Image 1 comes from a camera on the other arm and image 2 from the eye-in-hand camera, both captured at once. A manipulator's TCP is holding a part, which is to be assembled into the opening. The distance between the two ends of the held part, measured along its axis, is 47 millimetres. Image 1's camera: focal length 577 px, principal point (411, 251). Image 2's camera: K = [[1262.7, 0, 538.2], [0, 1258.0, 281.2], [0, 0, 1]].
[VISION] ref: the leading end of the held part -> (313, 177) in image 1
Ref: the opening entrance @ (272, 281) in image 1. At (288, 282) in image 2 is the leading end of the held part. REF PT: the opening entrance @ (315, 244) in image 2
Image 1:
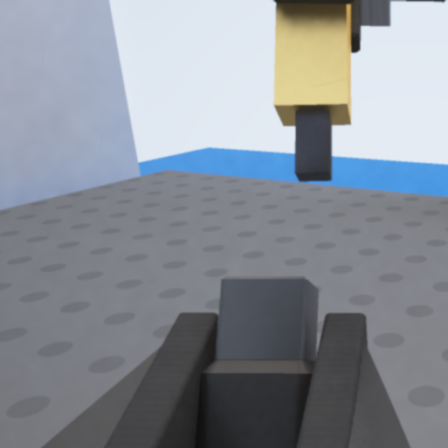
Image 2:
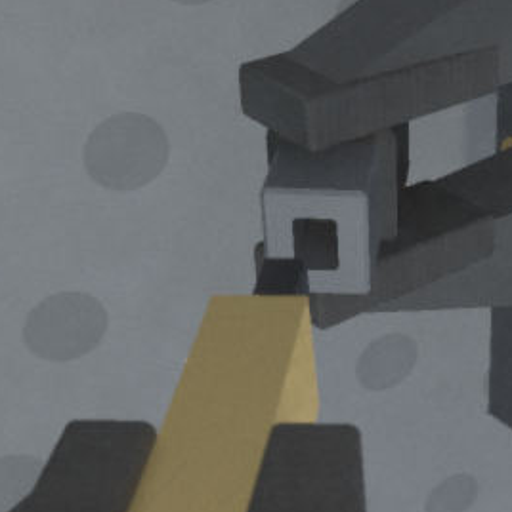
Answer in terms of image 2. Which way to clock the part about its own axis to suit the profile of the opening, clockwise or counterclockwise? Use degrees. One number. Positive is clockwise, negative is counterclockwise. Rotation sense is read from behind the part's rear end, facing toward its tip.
1.6

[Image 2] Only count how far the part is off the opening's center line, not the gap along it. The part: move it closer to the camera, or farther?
Farther

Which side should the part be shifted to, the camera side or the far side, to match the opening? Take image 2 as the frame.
The far side, 4.7 mm.
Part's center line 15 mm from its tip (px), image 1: (314, 77)
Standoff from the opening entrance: 14.4 mm
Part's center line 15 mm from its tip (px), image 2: (251, 403)
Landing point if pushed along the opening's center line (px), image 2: (314, 197)
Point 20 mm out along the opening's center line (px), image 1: (280, 140)
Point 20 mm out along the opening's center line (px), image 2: (277, 373)
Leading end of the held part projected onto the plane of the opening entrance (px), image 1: (309, 281)
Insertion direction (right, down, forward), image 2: [-0.01, -0.52, 0.85]
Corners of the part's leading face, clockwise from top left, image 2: (263, 256), (306, 257), (311, 307), (269, 307)

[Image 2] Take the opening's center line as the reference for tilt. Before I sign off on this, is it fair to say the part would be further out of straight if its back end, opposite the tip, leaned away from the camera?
Yes
